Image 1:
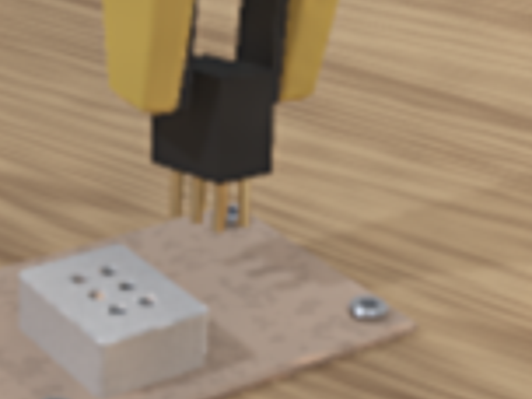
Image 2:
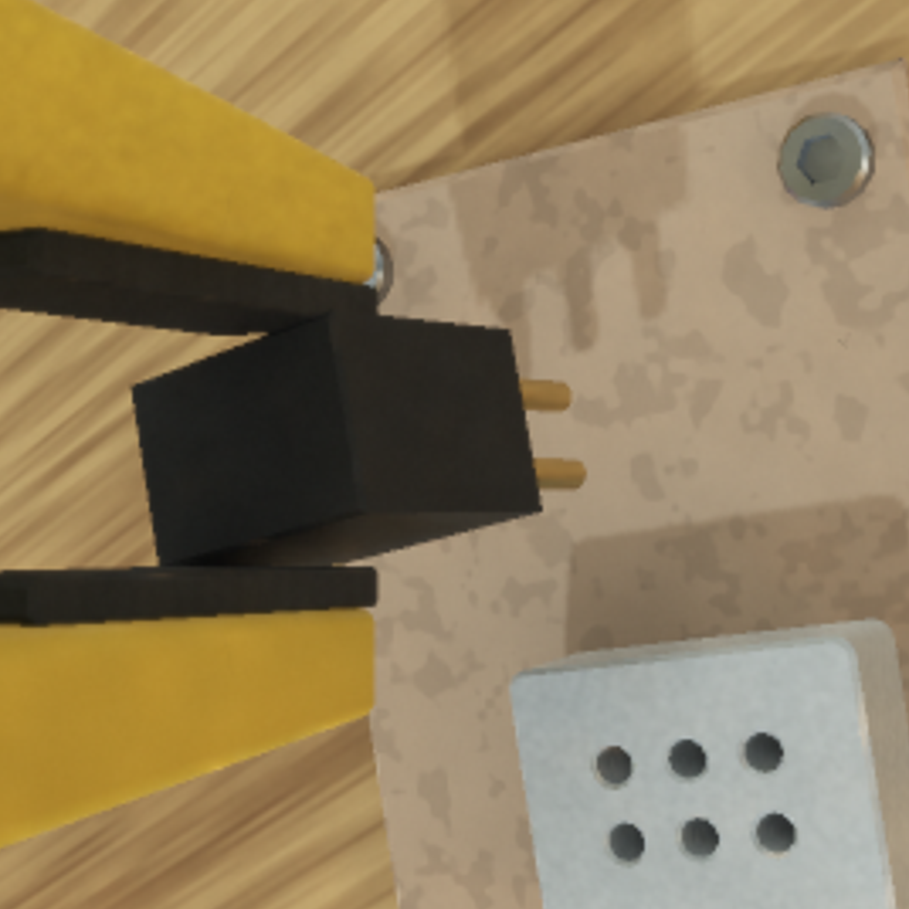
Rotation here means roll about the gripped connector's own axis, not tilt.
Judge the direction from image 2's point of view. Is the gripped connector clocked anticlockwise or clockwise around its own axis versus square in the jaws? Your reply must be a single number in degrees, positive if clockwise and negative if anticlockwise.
-12

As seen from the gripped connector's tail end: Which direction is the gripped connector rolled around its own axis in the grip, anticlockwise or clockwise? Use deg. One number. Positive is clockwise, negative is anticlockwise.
-12
